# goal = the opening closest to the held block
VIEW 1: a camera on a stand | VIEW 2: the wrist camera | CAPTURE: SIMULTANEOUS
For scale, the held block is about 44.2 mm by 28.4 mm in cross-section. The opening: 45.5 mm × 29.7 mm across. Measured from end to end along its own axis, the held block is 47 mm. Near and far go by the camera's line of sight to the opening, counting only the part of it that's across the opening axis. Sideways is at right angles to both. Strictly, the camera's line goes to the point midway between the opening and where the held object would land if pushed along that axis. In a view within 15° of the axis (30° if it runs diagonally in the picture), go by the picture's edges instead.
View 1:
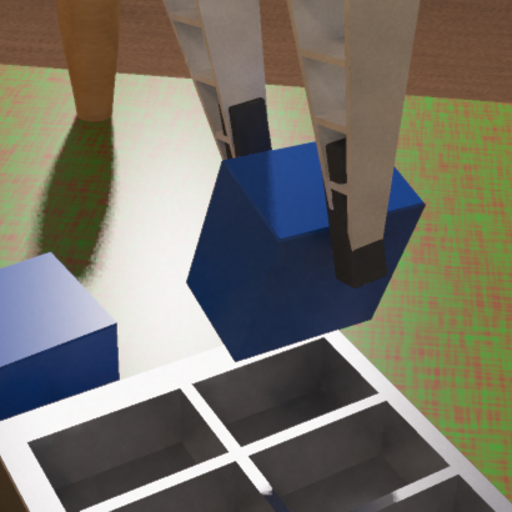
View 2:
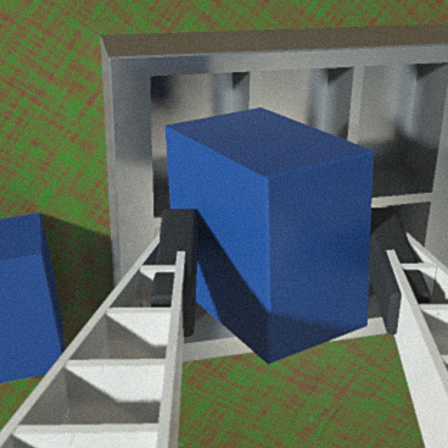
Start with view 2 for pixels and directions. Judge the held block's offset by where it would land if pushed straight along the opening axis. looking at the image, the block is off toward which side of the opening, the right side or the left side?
the left side
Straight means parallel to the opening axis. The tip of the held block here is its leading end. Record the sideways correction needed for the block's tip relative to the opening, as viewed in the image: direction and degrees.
Right, 17°
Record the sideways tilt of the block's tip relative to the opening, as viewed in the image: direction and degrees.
Left, 17°
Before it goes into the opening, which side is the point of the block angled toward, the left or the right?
It's angled toward the left.
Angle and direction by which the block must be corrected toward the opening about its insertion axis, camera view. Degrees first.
2° clockwise
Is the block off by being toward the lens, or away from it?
Away from the lens, 1.1 mm.
